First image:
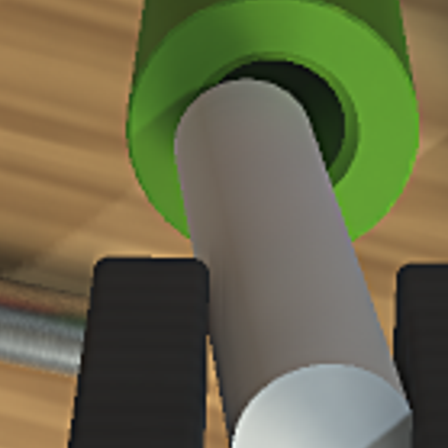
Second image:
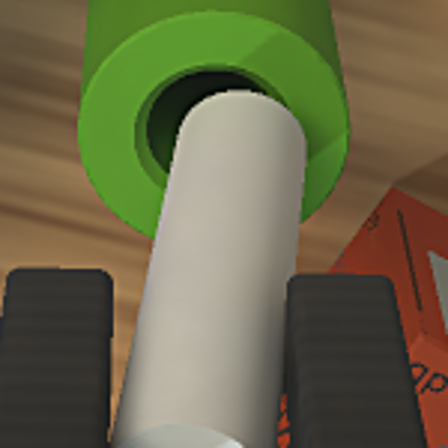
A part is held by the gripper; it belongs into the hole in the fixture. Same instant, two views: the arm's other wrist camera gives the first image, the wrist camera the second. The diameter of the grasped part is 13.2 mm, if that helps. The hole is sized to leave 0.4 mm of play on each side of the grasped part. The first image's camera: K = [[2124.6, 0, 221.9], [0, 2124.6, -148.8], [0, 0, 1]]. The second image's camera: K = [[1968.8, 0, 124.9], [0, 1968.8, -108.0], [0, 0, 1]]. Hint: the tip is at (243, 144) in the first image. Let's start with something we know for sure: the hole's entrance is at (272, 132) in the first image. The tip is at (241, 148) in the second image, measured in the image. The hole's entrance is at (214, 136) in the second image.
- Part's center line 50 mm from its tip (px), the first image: (317, 422)
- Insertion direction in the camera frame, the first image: [0.02, -0.28, 0.96]
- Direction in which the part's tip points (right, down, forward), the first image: [-0.10, -0.27, 0.96]
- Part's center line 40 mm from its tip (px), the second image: (203, 388)
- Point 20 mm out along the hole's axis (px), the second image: (218, 240)
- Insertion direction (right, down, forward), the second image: [0.02, -0.37, 0.93]
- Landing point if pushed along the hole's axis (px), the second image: (240, 135)
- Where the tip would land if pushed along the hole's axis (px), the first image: (243, 133)
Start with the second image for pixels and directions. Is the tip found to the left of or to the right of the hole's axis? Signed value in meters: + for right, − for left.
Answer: +0.0028
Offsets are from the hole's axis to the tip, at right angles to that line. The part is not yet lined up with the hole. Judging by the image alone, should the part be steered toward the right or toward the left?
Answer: Toward the left
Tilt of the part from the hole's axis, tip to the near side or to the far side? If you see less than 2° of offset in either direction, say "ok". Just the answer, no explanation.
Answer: ok
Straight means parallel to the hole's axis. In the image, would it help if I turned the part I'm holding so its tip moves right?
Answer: No
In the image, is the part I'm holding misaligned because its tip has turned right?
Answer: Yes
